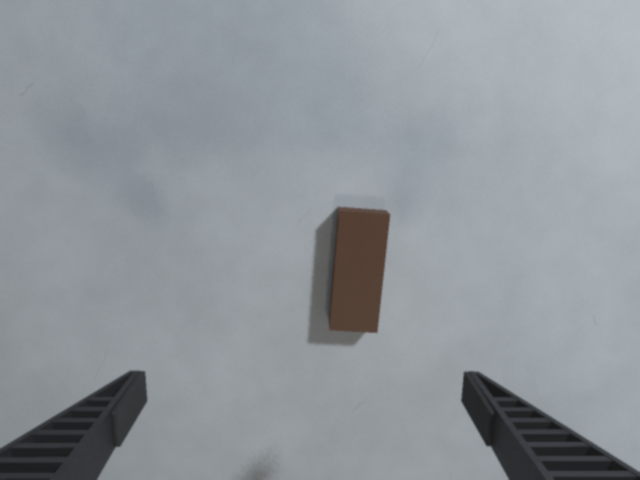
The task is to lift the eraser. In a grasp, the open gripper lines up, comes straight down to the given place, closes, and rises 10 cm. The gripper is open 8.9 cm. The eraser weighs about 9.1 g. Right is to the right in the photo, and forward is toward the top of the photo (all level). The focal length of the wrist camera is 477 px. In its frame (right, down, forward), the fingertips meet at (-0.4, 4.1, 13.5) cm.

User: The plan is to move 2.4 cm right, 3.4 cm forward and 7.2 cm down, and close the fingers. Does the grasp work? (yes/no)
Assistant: yes

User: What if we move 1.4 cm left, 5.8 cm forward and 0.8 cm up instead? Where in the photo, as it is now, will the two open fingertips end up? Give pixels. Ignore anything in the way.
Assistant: (56, 182) and (432, 187)

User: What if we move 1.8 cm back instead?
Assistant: (152, 443) and (457, 443)

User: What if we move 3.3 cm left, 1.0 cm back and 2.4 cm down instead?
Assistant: (72, 377) and (339, 378)

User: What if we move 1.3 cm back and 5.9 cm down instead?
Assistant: (197, 338) and (414, 339)
